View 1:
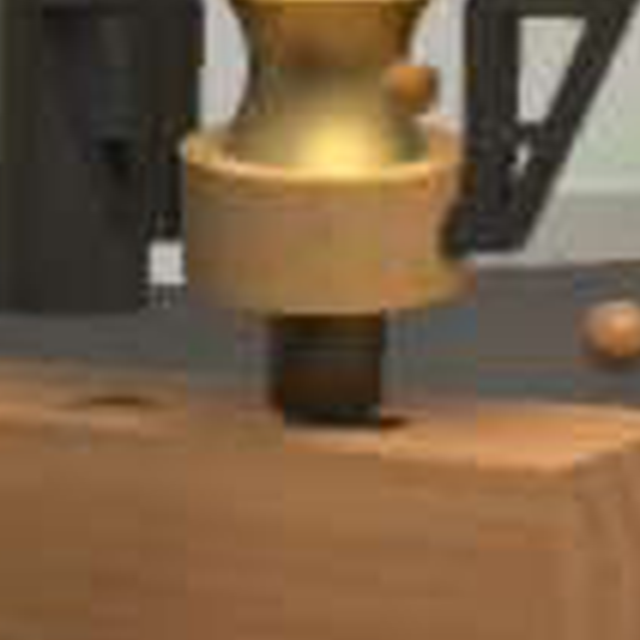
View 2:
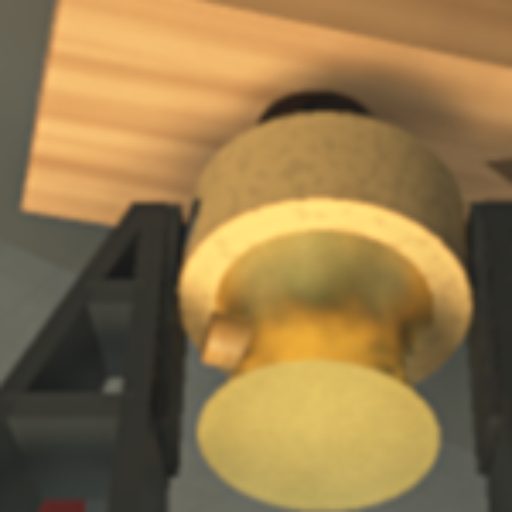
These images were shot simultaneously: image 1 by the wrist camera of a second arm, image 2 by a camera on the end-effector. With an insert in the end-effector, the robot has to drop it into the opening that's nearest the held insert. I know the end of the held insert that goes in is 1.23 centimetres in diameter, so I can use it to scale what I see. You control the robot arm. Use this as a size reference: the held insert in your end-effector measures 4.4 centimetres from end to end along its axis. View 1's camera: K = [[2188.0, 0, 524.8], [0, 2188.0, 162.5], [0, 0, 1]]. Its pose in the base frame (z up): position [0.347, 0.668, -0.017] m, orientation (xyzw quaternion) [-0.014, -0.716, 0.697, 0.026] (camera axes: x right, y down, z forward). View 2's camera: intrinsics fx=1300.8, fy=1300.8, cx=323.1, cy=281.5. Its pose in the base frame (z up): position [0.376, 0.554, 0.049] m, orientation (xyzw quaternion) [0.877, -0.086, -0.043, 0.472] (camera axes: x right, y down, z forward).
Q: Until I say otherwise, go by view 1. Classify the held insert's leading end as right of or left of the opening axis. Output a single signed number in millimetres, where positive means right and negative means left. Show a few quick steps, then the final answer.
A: Leading end at (325, 402), opening at (344, 422)
Gap along the axis ≈ 2.2 mm
Pushed straight in, it lands at (325, 423)
Its miss has a component of 19.3 px left
Scale that way ≈ 9.59 px/mm
Offset = 19.3 / 9.59 = 2.0 mm
=> -2.0

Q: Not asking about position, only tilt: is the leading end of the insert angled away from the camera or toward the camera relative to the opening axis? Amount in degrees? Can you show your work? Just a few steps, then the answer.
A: If it were straight, the insert would be seen about 82° from end-on
It's seen about 70° from end-on
Its back end leans 82 - 70 = 12° toward the camera, so its leading end points away from the camera
=> 12° away

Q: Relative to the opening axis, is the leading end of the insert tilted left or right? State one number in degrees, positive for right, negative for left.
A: 0
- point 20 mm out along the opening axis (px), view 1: (347, 232)
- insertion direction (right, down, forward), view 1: [-0.02, 1.00, 0.03]
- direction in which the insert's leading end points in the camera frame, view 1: [-0.03, 0.97, 0.23]
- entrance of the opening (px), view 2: (316, 129)
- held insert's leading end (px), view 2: (332, 139)
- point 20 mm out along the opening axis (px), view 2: (316, 270)
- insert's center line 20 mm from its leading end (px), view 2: (326, 258)
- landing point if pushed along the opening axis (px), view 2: (332, 125)

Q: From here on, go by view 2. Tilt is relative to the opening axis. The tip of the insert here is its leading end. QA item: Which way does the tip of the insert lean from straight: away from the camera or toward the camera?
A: The tip leans 12° away from the camera.

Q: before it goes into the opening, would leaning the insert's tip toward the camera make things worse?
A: no
